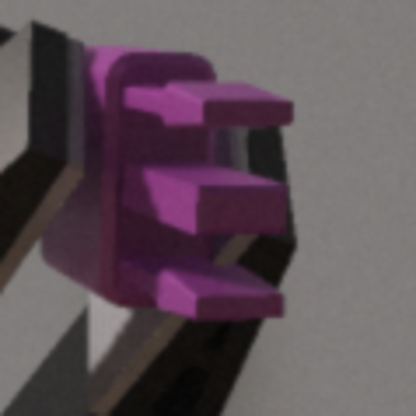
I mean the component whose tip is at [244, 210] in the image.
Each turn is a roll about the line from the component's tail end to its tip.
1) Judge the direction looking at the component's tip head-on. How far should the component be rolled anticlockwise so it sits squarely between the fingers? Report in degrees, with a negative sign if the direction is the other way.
-20
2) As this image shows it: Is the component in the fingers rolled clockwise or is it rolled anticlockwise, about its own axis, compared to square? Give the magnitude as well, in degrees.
20 deg anticlockwise
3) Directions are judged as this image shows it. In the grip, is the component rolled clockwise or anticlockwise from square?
anticlockwise
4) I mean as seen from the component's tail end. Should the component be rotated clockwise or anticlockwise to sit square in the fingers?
anticlockwise
